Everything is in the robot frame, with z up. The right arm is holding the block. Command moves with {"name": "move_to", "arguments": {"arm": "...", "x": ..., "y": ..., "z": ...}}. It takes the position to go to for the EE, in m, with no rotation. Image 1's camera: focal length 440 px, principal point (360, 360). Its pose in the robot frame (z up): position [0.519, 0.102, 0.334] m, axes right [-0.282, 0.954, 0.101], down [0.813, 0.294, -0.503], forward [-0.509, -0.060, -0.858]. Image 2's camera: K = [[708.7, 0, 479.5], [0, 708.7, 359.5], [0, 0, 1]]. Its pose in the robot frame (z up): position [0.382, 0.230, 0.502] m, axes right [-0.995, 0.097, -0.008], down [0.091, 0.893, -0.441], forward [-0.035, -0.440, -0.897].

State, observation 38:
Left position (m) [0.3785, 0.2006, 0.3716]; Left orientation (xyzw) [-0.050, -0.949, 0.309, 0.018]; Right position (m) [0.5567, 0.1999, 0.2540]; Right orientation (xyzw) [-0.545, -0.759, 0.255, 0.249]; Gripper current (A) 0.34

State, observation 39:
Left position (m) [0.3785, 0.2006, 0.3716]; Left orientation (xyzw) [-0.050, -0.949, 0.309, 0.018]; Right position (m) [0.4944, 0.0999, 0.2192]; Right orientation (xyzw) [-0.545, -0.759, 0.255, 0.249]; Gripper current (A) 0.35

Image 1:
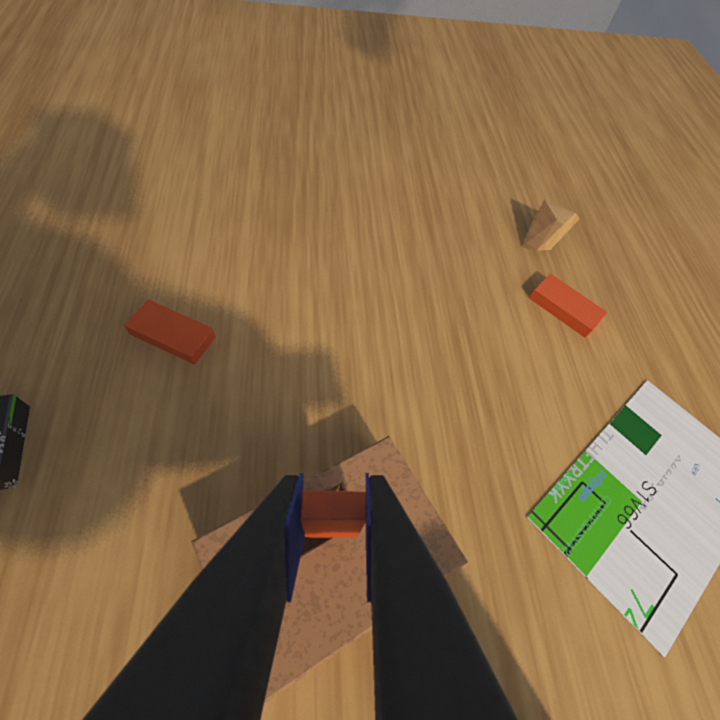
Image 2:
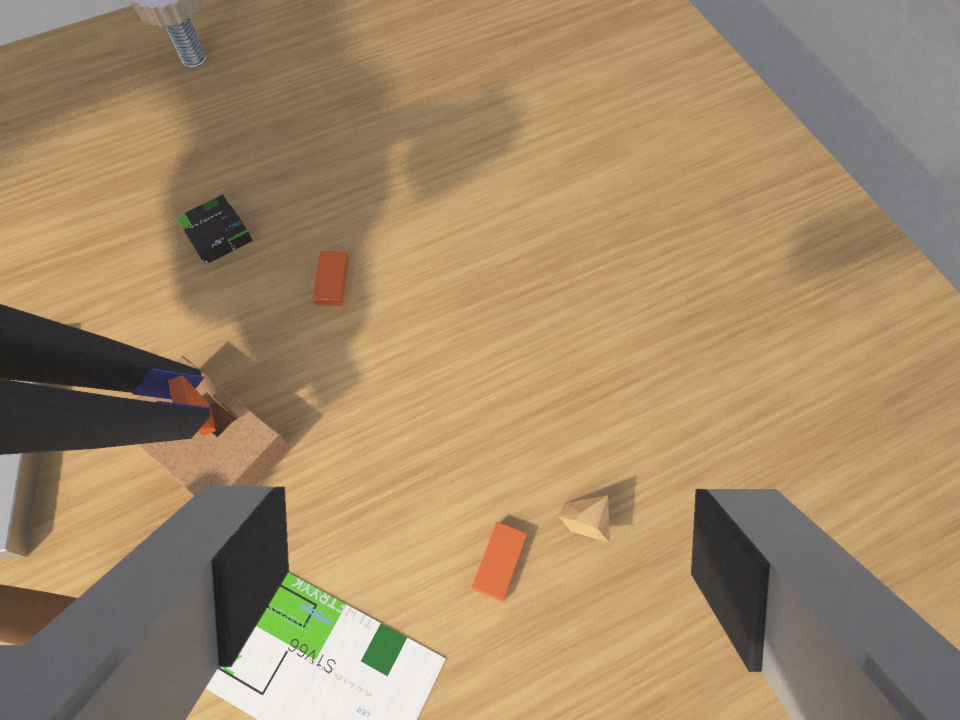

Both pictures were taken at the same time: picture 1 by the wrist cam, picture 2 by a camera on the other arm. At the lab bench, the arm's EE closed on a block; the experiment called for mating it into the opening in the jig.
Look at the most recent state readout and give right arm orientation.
[-0.545, -0.759, 0.255, 0.249]
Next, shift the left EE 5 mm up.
{"name": "move_to", "arguments": {"arm": "left", "x": 0.3785, "y": 0.2006, "z": 0.3766}}
